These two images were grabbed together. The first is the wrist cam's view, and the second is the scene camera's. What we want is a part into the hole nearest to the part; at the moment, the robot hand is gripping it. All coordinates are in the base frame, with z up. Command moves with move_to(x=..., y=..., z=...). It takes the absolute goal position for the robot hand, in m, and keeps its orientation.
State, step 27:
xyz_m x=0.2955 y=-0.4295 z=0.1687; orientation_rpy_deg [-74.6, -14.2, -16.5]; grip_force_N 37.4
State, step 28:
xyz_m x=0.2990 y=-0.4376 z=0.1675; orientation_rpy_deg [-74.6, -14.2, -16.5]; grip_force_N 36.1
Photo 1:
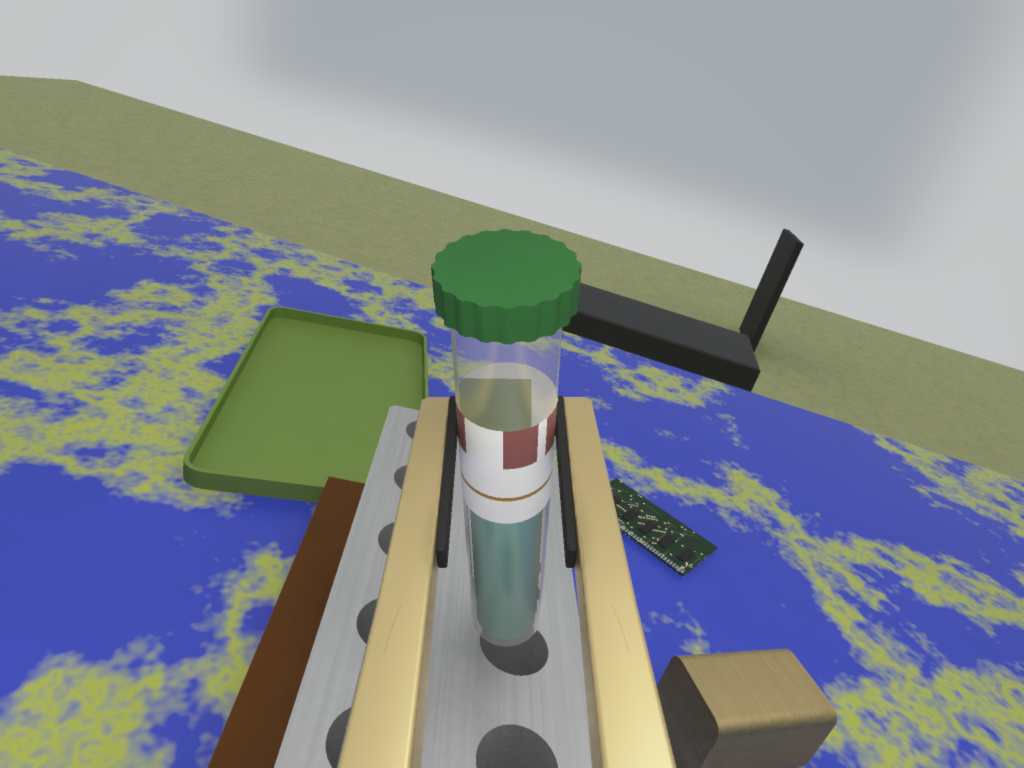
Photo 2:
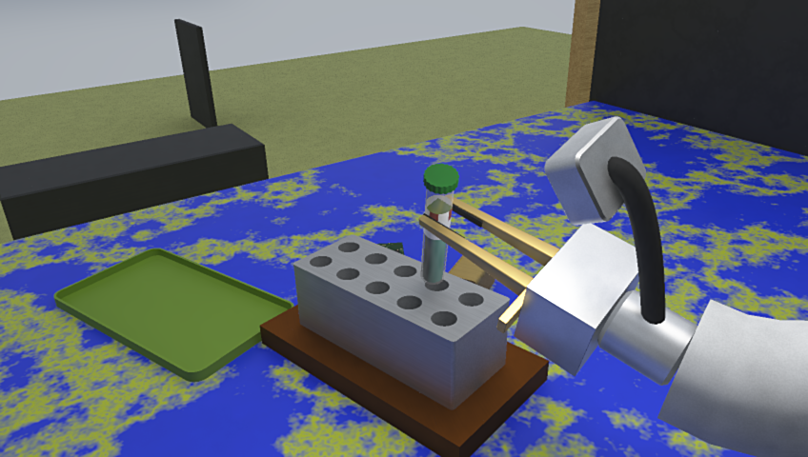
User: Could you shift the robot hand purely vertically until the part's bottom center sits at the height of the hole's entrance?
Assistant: move_to(x=0.2990, y=-0.4376, z=0.1571)
